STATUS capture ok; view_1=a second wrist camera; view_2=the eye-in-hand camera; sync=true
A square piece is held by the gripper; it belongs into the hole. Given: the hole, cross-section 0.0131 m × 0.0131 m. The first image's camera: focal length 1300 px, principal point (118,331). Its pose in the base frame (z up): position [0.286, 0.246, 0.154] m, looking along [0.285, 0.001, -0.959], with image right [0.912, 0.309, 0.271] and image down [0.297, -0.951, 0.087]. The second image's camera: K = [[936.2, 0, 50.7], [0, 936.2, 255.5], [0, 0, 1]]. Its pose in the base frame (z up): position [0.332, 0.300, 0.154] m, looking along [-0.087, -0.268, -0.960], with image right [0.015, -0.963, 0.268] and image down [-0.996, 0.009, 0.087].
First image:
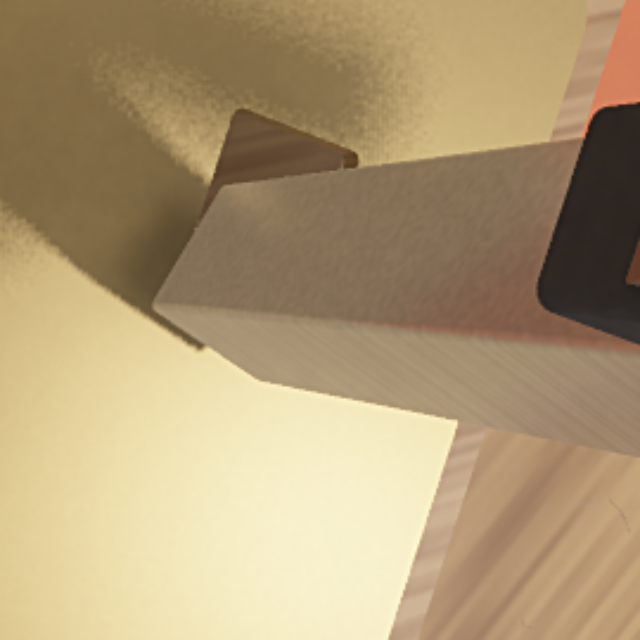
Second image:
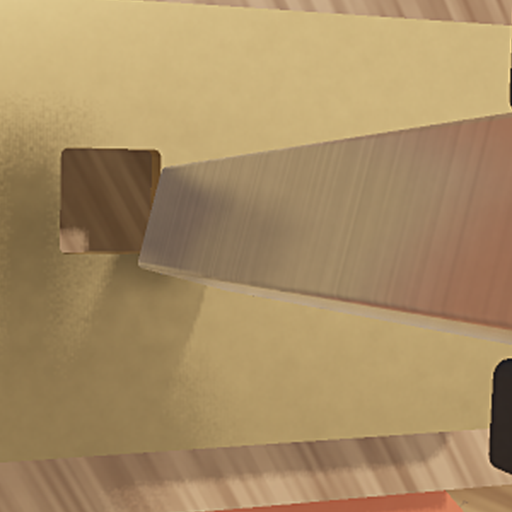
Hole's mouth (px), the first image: (277,198)
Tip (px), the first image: (244,284)
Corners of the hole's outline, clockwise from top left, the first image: (235,104), (361,154), (317,289), (190,244)
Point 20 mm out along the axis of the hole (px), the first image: (379,195)
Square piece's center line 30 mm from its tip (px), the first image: (444,292)
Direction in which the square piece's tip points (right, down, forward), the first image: [-0.33, -0.05, 0.94]
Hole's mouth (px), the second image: (110,201)
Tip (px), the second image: (197,229)
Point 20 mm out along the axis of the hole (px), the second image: (174,207)
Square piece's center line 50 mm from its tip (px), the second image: (469,238)
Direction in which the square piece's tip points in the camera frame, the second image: [-0.22, -0.04, 0.98]
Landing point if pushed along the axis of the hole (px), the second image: (175,226)
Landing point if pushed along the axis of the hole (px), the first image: (217,280)

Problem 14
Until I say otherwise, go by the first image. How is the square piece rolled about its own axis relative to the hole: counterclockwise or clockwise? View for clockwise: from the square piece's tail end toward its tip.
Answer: Clockwise

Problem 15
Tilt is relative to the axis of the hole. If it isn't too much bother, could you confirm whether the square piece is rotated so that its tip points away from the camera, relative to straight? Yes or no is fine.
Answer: No

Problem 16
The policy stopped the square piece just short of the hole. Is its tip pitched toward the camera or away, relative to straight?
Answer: Its tip is pitched toward the camera.

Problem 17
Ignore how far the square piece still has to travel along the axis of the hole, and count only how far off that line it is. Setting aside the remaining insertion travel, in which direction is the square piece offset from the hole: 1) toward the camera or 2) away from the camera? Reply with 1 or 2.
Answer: 1

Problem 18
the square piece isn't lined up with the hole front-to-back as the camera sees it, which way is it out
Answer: forward, toward the camera

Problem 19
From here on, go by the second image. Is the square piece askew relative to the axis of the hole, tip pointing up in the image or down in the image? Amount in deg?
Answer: Down, 2°
